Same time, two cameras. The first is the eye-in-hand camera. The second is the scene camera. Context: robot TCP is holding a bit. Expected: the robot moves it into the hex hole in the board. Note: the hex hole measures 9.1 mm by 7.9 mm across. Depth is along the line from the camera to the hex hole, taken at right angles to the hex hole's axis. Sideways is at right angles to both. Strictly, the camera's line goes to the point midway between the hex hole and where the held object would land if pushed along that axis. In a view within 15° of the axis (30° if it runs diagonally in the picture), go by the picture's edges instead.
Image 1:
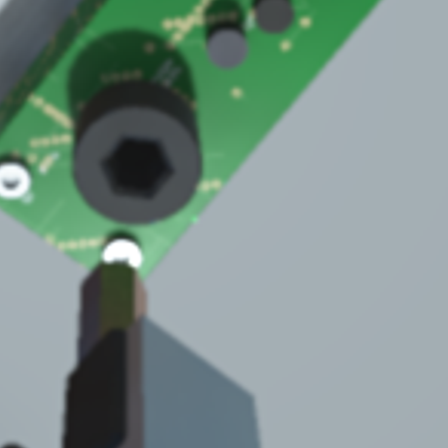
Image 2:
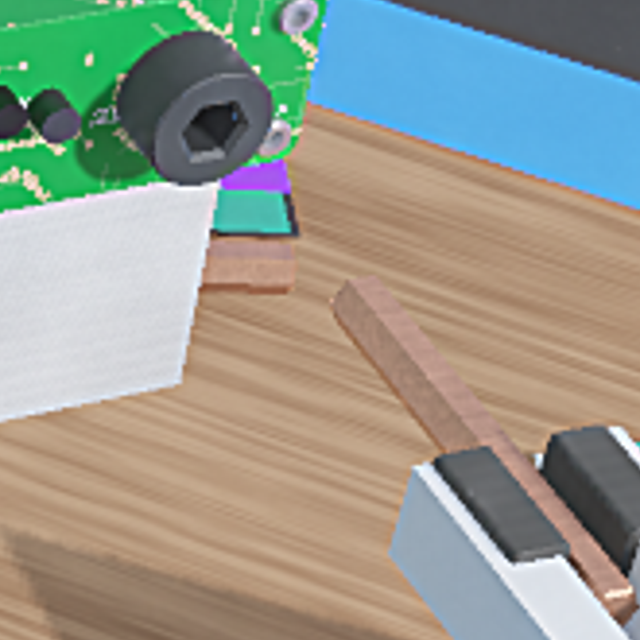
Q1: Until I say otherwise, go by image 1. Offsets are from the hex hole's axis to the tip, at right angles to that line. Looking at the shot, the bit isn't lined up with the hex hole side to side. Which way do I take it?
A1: Right
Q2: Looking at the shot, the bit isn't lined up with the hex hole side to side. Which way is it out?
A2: Left
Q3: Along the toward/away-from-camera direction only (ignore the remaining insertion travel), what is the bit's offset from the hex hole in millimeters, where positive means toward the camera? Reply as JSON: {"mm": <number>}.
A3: {"mm": -0.8}
